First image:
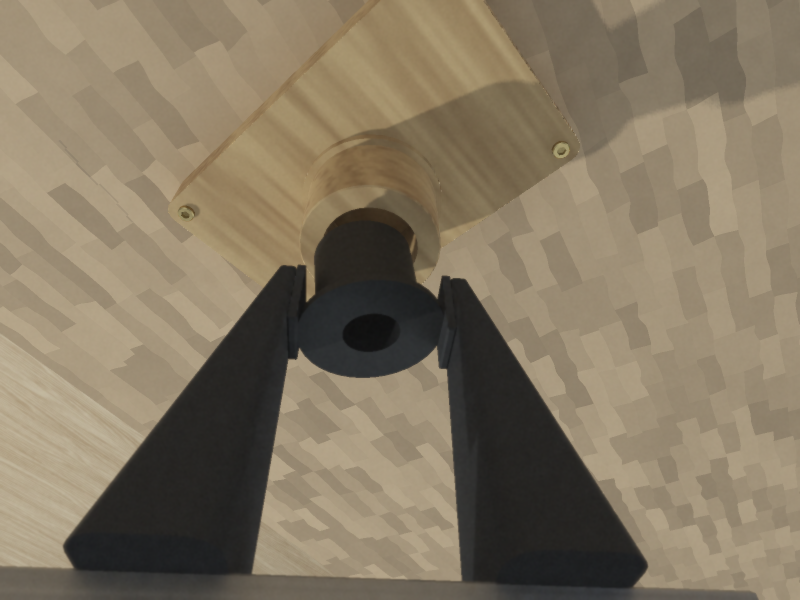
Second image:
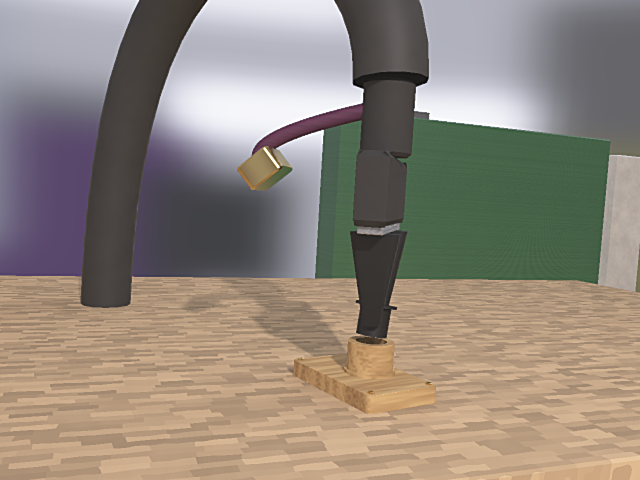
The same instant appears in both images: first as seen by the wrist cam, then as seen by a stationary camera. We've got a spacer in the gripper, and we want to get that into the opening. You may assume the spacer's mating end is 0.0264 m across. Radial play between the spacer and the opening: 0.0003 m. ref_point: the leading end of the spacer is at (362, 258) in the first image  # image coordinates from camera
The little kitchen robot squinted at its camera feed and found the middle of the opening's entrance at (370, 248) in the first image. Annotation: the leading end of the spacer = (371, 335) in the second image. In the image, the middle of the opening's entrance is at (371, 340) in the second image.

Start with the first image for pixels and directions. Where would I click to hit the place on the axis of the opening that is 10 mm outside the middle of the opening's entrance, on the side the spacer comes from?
(368, 270)

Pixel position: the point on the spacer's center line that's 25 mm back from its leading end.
(370, 327)

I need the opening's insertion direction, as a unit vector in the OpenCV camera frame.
[-0.01, -0.65, 0.76]

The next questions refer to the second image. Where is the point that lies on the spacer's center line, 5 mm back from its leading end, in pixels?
(372, 329)

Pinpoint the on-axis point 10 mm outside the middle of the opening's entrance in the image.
(372, 329)

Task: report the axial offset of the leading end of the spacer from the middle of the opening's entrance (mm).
5 mm

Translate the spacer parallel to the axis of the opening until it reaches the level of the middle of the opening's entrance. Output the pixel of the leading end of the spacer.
(370, 341)

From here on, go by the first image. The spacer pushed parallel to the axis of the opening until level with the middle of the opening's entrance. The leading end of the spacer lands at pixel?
(363, 248)

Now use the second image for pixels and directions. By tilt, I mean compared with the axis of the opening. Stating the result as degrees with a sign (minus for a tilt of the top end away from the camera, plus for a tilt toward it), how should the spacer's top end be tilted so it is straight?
+6°

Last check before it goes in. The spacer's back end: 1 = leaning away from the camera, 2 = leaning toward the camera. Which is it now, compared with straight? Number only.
1

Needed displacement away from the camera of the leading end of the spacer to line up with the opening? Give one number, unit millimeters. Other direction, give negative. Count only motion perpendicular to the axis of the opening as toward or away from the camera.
2

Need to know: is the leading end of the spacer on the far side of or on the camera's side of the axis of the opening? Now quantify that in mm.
camera's side, 2 mm

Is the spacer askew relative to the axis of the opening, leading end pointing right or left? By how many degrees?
left, 6 deg
